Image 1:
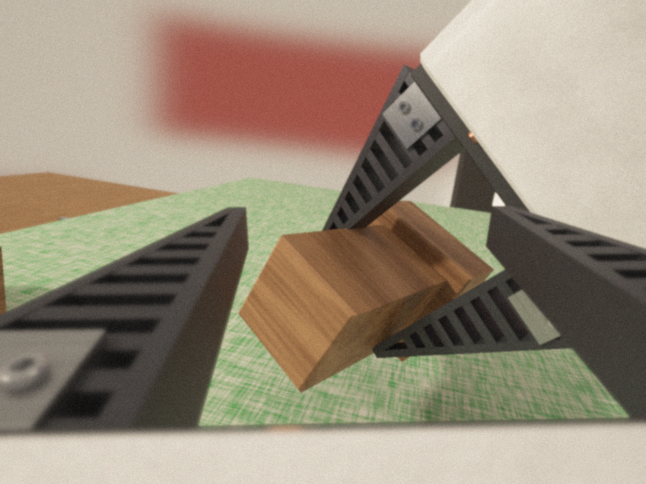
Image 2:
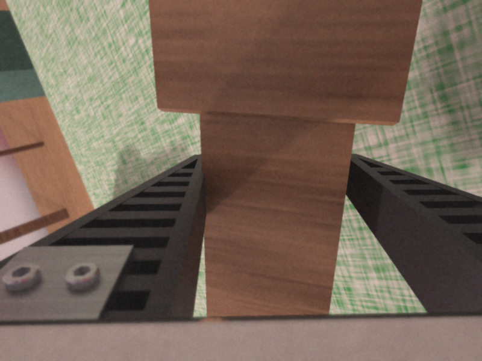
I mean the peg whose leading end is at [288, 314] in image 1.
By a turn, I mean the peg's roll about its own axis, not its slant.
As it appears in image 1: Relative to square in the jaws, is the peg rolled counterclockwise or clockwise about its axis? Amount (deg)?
17 degrees counterclockwise

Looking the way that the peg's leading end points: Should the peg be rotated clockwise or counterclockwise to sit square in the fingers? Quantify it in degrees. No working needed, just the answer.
17 degrees counterclockwise

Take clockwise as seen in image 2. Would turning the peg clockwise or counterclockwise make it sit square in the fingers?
Counterclockwise
